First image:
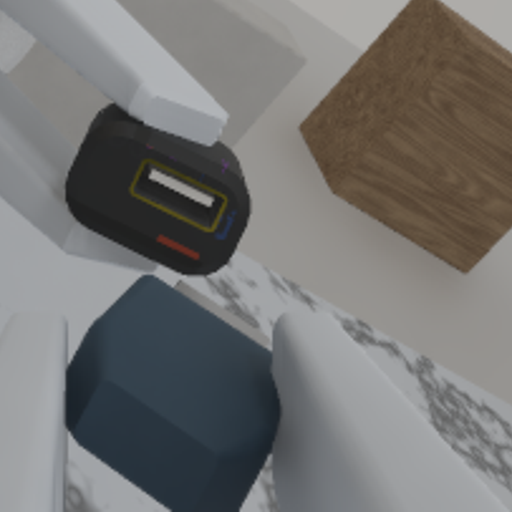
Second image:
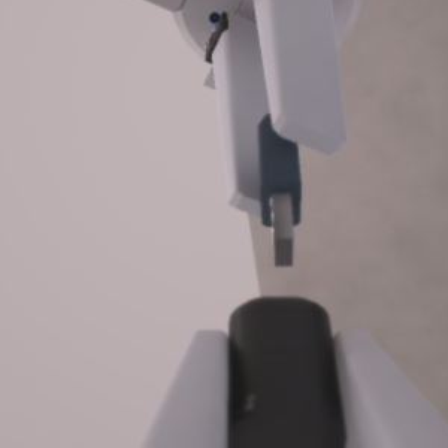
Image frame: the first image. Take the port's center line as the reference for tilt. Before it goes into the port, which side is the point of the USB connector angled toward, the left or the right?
It's angled toward the right.

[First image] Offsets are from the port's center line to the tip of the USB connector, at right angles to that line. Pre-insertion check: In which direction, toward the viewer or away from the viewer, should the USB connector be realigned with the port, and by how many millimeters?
Toward the viewer, 8.1 mm

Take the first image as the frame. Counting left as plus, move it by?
3.5 mm

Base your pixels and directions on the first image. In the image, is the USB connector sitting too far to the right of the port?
Yes

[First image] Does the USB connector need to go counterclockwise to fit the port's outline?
Yes

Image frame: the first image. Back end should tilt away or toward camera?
away

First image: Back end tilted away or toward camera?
toward

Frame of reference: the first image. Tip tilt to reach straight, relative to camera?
6° toward the camera.

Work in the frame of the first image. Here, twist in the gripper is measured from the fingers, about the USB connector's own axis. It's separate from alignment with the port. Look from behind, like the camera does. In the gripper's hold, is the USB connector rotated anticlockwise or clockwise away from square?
It's rotated clockwise by 29 degrees.
